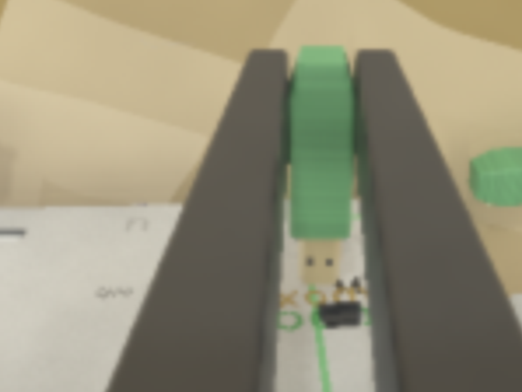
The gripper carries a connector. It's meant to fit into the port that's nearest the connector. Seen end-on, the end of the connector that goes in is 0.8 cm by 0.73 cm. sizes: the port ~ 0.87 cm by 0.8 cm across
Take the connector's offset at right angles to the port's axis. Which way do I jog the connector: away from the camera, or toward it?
toward
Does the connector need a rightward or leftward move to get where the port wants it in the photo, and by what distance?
Rightward, 4.2 mm
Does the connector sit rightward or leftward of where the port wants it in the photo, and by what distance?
Leftward, 4.2 mm
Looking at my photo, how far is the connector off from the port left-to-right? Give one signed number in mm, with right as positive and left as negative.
-4.2 mm
